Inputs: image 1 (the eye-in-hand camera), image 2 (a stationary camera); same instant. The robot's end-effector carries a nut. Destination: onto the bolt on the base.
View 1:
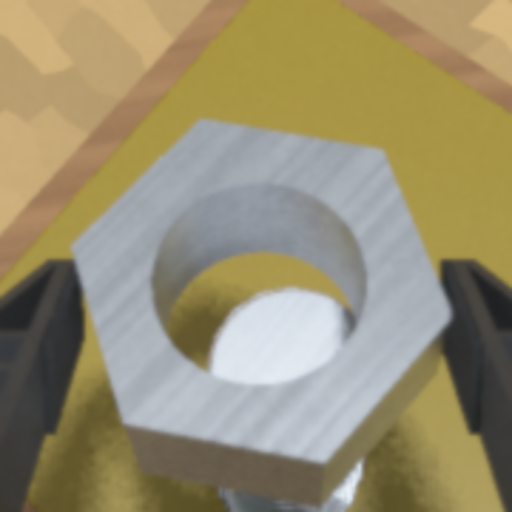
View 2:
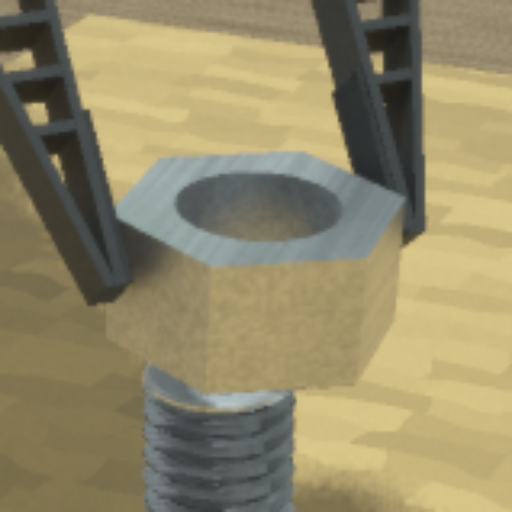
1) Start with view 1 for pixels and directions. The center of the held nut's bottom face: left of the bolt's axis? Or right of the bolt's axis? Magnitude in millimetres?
left, 4.5 mm

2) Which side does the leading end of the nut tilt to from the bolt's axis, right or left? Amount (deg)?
right, 1°

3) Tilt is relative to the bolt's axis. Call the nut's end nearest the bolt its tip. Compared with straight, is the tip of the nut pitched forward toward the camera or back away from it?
The tip is pitched forward toward the camera.

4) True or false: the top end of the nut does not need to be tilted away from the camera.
True

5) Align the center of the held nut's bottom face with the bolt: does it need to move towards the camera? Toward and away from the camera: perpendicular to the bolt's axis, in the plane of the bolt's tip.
yes
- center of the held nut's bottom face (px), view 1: [262, 341]
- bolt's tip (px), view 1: [295, 370]
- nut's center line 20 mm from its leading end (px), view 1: [259, 281]
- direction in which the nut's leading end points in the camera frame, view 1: [0.02, 0.47, 0.88]
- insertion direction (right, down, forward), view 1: [0.00, 0.42, 0.91]
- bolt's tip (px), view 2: [219, 369]
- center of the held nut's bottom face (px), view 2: [251, 330]
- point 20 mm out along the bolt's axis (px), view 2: [220, 248]
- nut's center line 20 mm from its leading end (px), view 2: [258, 208]
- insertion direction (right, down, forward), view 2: [0.02, 0.87, 0.49]
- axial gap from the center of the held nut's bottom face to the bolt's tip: 6.6 mm
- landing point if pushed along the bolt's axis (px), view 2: [250, 369]
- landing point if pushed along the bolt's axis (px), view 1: [262, 356]
